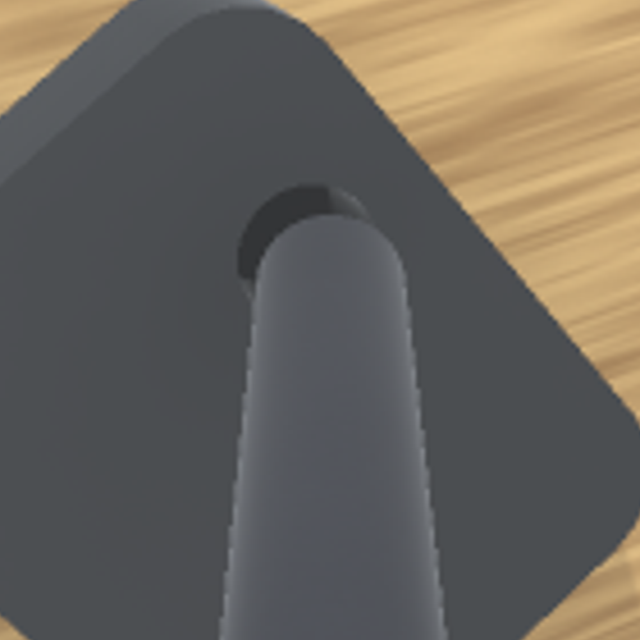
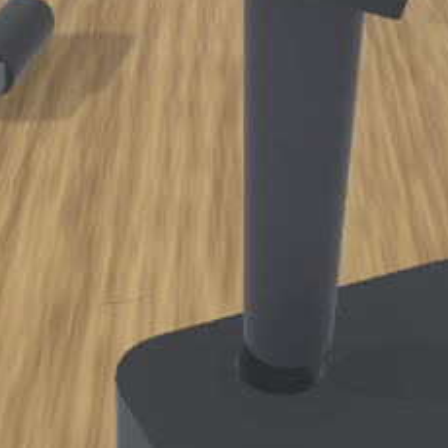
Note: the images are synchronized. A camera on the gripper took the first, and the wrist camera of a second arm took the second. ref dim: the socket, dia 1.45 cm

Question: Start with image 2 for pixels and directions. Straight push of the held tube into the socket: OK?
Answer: Not yet. Tilt the held tube's tail end 18° away from the camera, pivoting on its tip. Move the held tube 0.0009 m left. Then push it straight in.

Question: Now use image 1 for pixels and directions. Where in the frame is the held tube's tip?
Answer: (330, 285)

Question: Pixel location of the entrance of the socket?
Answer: (307, 254)

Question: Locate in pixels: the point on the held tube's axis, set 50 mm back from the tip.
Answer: (332, 525)

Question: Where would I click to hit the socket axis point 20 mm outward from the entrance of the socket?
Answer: (375, 317)

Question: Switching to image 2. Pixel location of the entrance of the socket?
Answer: (279, 365)

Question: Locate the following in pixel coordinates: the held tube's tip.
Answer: (287, 330)

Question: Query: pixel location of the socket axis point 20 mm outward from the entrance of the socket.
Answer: (287, 264)

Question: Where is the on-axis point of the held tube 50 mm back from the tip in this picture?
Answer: (298, 111)

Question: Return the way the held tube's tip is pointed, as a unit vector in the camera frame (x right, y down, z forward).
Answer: [0.05, 0.65, 0.76]

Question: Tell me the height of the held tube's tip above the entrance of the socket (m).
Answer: 0.0073 m

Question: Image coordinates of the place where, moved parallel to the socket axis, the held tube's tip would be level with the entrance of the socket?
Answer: (285, 366)

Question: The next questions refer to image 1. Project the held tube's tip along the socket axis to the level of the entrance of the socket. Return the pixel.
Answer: (307, 263)
